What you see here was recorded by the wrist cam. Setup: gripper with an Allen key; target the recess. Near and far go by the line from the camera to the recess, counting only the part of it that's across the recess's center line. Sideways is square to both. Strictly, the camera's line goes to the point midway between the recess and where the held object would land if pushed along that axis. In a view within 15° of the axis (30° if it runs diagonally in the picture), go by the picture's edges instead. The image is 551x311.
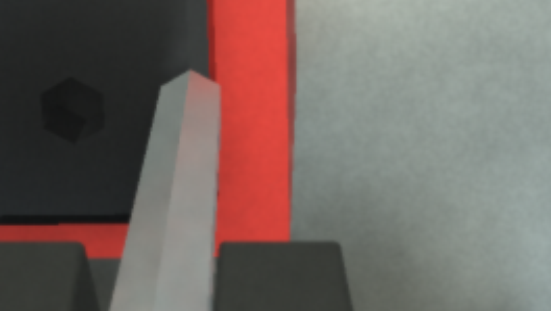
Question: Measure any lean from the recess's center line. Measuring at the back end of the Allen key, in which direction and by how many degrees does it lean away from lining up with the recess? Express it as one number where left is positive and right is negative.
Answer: -2°

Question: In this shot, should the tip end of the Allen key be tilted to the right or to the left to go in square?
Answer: It should be tilted to the right.

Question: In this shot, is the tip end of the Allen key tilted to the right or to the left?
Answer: It's tilted to the left.

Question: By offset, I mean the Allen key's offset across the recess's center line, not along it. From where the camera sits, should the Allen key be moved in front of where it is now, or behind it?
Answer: behind

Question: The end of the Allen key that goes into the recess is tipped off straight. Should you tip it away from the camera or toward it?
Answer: toward

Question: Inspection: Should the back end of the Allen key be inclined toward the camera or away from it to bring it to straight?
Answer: The back end should be inclined 4° away from the camera.

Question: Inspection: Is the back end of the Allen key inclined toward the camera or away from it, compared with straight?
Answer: The back end is inclined 4° toward the camera.

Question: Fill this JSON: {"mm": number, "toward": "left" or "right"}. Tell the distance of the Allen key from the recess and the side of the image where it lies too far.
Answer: {"mm": 8, "toward": "right"}
